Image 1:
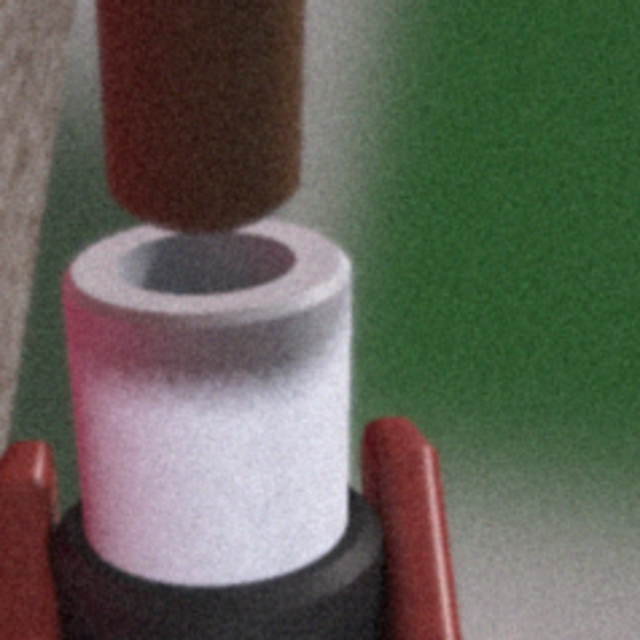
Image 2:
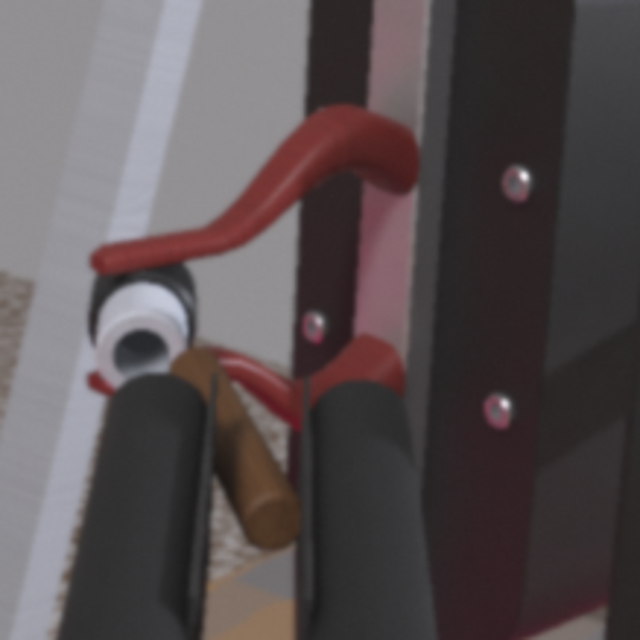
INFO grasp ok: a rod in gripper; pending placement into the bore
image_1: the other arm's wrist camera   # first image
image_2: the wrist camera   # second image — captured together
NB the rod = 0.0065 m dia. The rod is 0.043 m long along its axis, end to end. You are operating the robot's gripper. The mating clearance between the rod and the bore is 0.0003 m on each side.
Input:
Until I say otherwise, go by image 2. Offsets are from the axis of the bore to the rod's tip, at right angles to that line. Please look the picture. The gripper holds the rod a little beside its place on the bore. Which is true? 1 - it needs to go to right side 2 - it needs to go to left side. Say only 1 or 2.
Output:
2
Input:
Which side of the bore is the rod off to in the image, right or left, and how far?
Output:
Right, 6 mm
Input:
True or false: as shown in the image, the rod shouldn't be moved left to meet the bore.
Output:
False
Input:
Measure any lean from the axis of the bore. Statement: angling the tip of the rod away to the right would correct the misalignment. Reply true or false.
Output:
true
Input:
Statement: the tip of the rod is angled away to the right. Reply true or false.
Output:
false
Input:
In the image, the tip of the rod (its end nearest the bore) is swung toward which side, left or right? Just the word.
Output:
left
